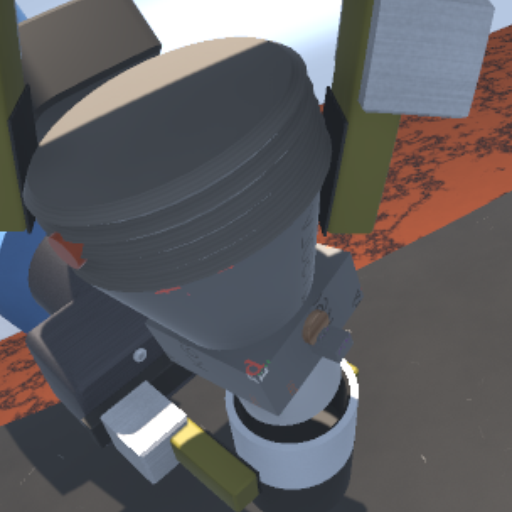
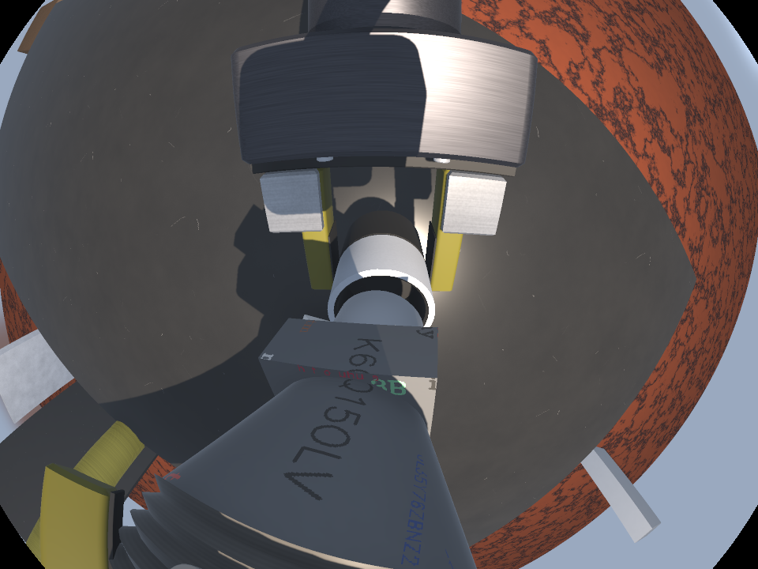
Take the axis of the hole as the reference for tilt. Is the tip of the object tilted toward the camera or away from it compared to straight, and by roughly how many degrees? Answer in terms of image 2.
Away from the camera, 9°
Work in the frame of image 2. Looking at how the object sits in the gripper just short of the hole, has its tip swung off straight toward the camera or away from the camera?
Its tip has swung 9° away from the camera.
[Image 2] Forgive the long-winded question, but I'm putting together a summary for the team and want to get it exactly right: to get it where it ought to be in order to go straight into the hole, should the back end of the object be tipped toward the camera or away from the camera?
Away
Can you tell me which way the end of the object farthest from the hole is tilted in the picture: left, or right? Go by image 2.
Left
